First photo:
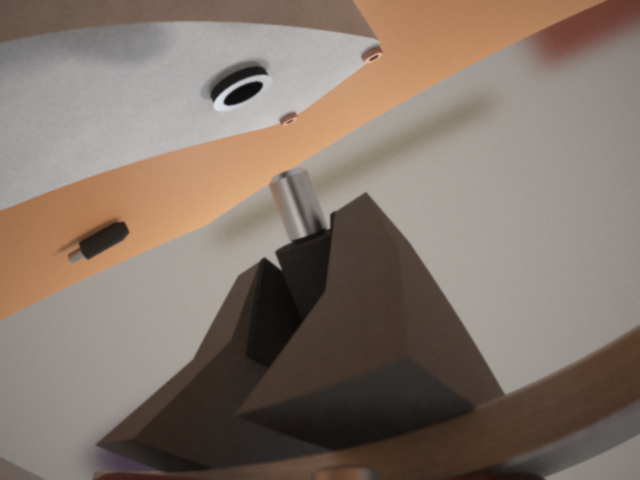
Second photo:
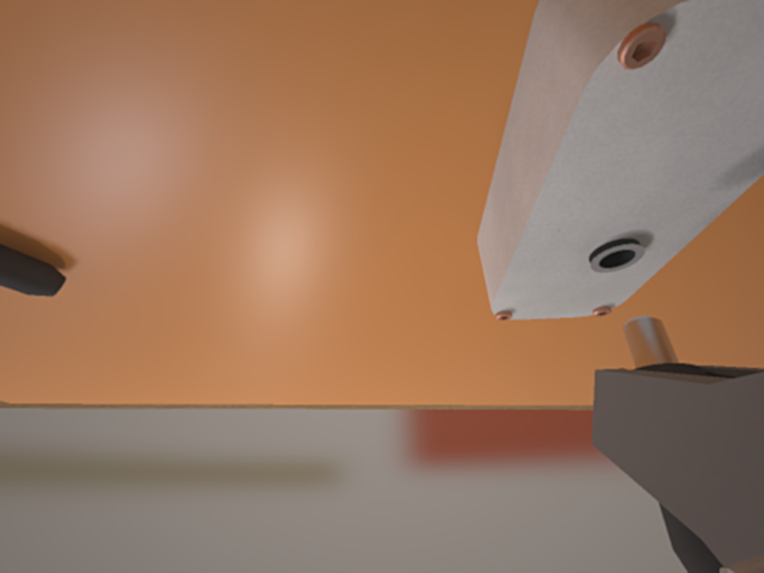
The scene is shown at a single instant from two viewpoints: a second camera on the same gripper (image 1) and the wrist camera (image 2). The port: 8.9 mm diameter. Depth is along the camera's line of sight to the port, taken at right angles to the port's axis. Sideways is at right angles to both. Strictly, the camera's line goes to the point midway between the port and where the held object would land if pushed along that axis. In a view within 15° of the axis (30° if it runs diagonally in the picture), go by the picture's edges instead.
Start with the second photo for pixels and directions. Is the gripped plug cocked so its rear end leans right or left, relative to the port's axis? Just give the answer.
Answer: left
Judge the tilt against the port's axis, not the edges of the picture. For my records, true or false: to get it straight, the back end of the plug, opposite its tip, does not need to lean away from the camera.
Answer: False
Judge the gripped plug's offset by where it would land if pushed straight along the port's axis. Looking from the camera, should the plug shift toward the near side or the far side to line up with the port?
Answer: Near side
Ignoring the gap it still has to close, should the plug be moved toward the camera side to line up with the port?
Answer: Yes
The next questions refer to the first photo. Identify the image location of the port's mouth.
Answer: (243,93)
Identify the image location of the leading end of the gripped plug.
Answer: (286,172)
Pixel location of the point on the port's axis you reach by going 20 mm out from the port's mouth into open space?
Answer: (287,179)
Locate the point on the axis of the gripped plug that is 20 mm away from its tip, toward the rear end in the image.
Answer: (320,266)
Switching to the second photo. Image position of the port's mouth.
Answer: (616,259)
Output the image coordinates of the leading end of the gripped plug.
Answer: (640,321)
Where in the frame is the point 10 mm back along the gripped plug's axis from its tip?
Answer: (654,359)
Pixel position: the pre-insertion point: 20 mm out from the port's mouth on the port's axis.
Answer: (648,325)
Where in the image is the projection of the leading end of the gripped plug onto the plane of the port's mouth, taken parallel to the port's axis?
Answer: (612,261)
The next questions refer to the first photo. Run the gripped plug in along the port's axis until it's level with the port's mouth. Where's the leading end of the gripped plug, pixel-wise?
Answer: (246,94)
